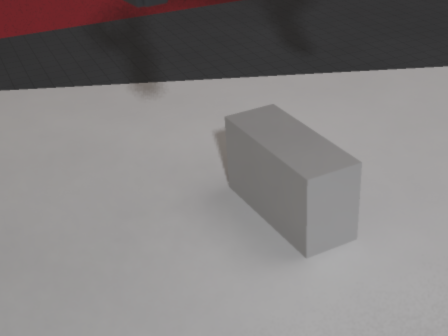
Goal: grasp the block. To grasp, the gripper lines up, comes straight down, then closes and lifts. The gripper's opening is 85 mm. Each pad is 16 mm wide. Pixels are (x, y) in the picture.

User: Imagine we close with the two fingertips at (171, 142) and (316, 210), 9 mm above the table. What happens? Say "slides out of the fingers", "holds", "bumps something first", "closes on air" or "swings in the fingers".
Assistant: bumps something first
